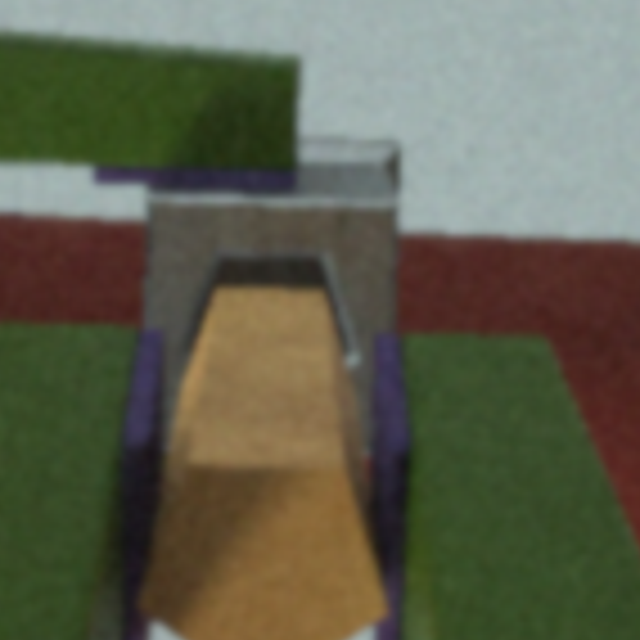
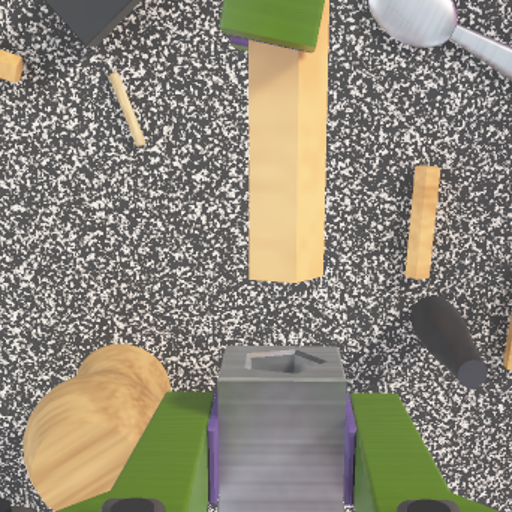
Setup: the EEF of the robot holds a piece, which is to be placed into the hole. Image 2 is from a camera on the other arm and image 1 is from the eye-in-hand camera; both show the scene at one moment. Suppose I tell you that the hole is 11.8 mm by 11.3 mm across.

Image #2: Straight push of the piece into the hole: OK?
Yes. It's lined up and straight, so slide it straight in.
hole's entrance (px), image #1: (270, 327)
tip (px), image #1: (269, 361)
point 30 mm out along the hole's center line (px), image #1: (267, 413)
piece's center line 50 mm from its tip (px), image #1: (264, 563)
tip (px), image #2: (283, 275)
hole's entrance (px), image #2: (282, 360)
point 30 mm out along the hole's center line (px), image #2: (283, 161)
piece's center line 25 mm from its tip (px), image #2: (284, 100)
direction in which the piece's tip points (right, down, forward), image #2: [-0.01, 0.96, 0.28]
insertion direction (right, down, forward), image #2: [-0.01, 0.96, 0.28]
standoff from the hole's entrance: 13.3 mm
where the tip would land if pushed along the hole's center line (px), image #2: (282, 360)
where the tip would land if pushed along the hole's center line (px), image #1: (270, 327)
